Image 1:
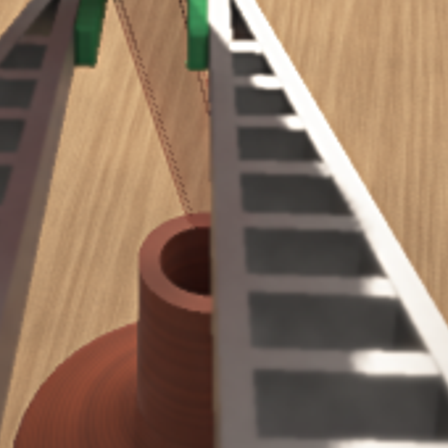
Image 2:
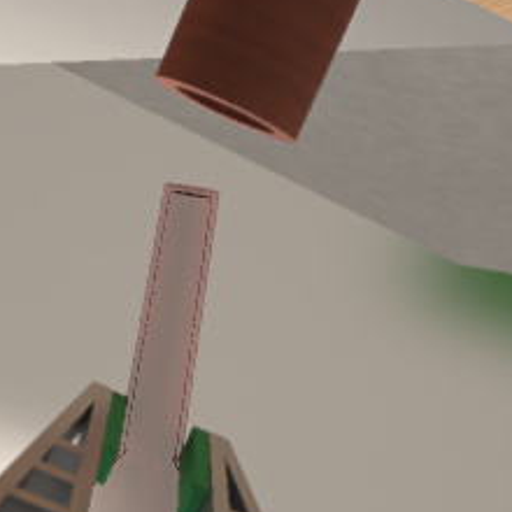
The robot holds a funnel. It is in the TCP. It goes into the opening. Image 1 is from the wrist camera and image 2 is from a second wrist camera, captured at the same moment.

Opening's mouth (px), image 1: (209, 260)
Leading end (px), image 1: (212, 211)
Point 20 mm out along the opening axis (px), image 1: (215, 140)
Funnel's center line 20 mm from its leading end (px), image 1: (174, 79)
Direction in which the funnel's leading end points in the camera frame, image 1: [0.25, 0.87, 0.43]
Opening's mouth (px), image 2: (225, 110)
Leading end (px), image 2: (192, 188)
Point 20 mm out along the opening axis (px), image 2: (159, 259)
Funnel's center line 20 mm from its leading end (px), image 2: (167, 344)
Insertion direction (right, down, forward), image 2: [0.41, -0.89, -0.18]
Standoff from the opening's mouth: 10 mm
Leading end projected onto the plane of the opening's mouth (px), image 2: (226, 109)
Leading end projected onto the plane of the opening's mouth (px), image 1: (209, 271)
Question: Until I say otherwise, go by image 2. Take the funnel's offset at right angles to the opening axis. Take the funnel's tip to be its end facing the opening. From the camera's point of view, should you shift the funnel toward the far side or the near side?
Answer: The far side
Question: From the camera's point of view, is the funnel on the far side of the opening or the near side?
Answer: The near side
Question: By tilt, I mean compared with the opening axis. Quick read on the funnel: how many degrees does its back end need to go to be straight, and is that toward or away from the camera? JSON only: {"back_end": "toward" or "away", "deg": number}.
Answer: {"back_end": "toward", "deg": 6.0}
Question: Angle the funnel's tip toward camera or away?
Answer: away
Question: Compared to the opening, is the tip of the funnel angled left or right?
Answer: Left.
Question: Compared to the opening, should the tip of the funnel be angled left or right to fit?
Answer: Right.
